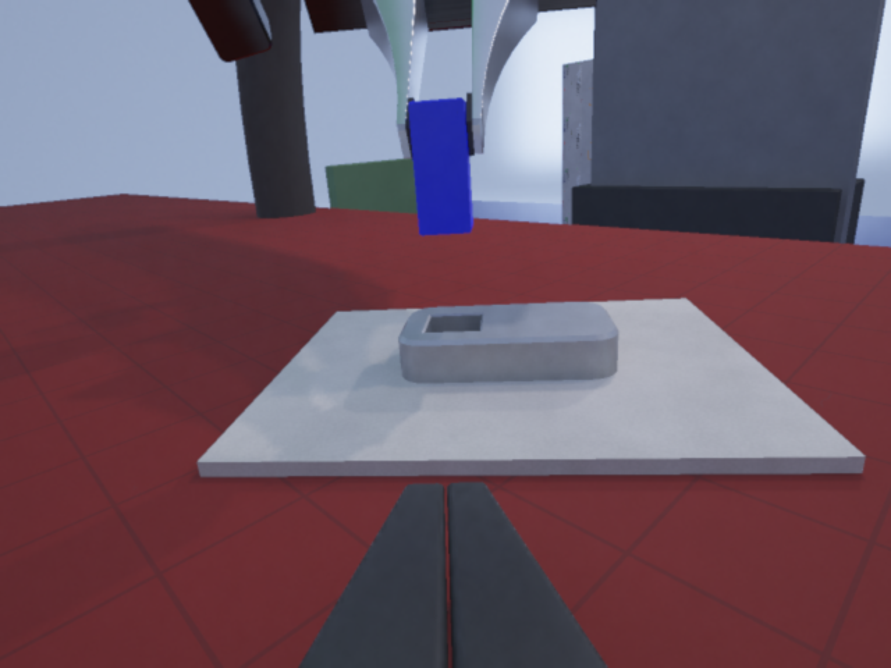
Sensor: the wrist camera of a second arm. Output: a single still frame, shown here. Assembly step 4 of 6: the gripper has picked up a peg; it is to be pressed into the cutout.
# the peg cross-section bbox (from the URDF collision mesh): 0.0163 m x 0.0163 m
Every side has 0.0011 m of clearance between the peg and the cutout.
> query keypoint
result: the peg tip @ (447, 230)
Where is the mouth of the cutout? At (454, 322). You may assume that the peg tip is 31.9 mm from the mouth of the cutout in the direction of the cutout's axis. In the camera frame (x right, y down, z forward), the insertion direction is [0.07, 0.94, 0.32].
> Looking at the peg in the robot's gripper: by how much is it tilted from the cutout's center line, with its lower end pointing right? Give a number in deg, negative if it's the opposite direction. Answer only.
0
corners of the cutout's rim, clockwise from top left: (430, 314), (481, 313), (479, 330), (423, 332)
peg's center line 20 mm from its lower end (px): (443, 167)
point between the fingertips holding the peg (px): (440, 142)
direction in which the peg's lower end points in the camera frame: [0.07, 0.94, 0.32]
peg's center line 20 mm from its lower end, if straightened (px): (443, 167)
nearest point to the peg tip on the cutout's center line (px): (447, 230)
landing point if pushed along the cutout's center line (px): (453, 322)
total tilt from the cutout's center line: 0°
